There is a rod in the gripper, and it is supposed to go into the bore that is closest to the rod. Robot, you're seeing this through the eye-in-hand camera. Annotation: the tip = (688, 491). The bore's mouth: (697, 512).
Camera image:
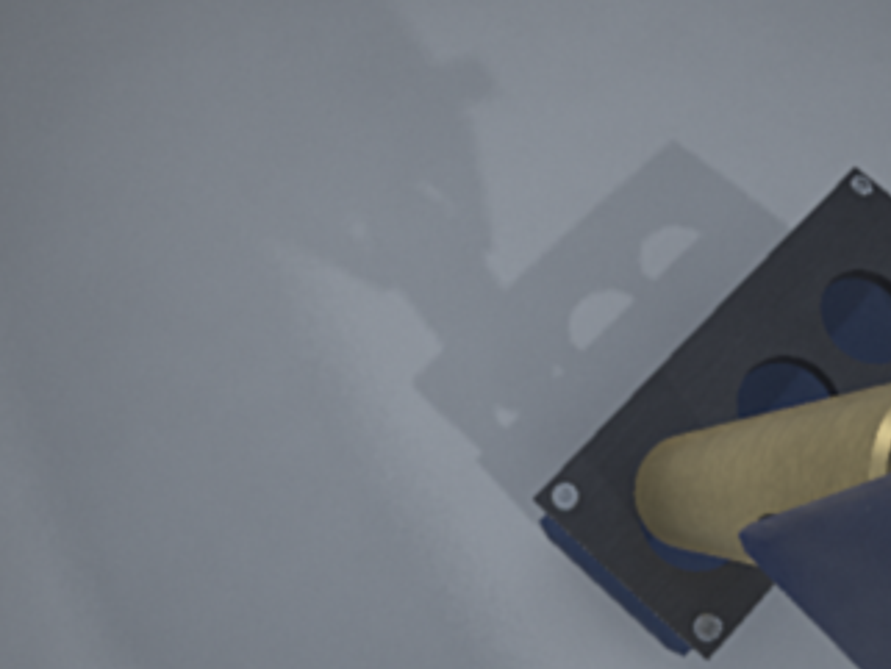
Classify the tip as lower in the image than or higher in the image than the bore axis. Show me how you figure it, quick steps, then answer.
Tip at (688, 491), bore at (697, 512)
Gap along the axis ≈ 3.2 mm
Pushed straight in, it lands at (686, 494)
Its miss has a component of 18.8 px toward the top of the picture
Scale that way ≈ 4.21 px/mm
Offset = 18.8 / 4.21 = 4.5 mm
Answer: Higher
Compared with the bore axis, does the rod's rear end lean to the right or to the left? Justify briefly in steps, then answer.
Tip at (688, 491)
50 mm back along its center line: (786, 490)
If it were straight, that would be at (728, 439)
The difference has a component of 57.5 px to the right
At about 5.85 px/mm, that's 57.5 / 5.85 = 9.8 mm
Its rear end leans asin(9.8 / 50) = 11° that way, so its tip points to the left
Answer: Right
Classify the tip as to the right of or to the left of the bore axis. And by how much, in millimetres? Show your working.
Tip at (688, 491), bore at (697, 512)
Gap along the axis ≈ 3.2 mm
Pushed straight in, it lands at (686, 494)
Its miss has a component of 10.7 px to the left
Scale that way ≈ 4.2 px/mm
Offset = 10.7 / 4.2 = 2.5 mm
Answer: 2.5 mm left
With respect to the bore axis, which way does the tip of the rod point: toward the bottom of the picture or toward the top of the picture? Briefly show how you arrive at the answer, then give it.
Tip at (688, 491)
50 mm back along its center line: (786, 490)
If it were straight, that would be at (728, 439)
The difference has a component of 48.7 px toward the bottom of the picture
At about 5.95 px/mm, that's 48.7 / 5.95 = 8.2 mm
Its rear end leans asin(8.2 / 50) = 9° that way, so its tip points toward the top of the picture
Answer: Up
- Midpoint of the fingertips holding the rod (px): (846, 486)
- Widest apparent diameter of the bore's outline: 116 px
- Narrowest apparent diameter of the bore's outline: 113 px
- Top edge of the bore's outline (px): (695, 455)
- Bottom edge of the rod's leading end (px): (686, 542)
